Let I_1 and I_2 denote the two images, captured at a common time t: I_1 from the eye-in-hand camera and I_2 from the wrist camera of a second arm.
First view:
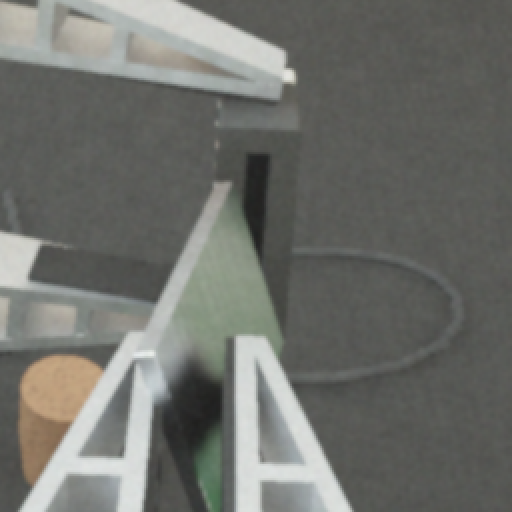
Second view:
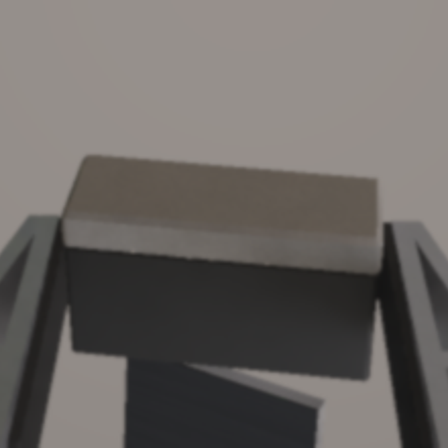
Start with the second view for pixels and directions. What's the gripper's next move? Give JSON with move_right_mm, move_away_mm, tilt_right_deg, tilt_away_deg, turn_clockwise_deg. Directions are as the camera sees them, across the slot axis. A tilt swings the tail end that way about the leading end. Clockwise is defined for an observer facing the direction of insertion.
{"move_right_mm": 0.1, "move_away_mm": 0.4, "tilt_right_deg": 2, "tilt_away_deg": 13, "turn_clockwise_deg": 19}
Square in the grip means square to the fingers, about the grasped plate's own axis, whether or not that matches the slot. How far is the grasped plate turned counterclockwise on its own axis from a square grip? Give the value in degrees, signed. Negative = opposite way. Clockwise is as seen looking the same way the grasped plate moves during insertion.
19
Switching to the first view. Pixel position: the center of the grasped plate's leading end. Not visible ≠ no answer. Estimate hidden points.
(251, 264)
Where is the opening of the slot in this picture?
(253, 238)
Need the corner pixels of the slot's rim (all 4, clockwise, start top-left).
(247, 154), (270, 155), (258, 316), (237, 315)
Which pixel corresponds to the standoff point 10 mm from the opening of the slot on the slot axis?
(254, 273)
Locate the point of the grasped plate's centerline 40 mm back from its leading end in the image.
(185, 437)
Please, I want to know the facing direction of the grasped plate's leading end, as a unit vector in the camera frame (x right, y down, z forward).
[0.22, -0.42, 0.88]
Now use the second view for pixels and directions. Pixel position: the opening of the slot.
(224, 330)
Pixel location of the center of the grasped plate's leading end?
(223, 371)
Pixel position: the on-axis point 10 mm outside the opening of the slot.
(223, 381)
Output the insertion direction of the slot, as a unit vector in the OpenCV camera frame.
[0.02, -0.88, -0.47]
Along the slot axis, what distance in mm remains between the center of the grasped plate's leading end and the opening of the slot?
7.5 mm
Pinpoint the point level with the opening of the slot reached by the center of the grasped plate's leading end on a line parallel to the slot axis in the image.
(223, 332)
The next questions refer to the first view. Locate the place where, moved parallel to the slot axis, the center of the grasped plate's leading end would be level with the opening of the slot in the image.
(250, 238)
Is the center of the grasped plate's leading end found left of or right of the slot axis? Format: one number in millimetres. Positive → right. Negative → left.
-0.4
